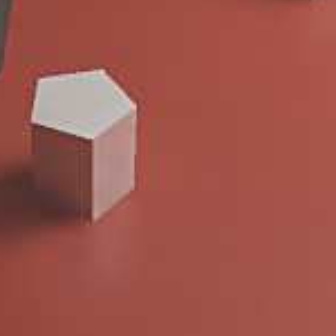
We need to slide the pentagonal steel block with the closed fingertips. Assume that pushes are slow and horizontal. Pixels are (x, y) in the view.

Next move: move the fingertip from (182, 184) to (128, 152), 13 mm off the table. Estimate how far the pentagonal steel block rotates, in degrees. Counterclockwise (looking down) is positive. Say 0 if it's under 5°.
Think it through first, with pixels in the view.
In the view, it goes mostly left.
The center of mass is at (80, 144). Projected to the push's height, it's at (80, 160).
The push's line passes above the center of mass.
Pushing left, above the center of mass, turns it counterclockwise.
Answer: 22
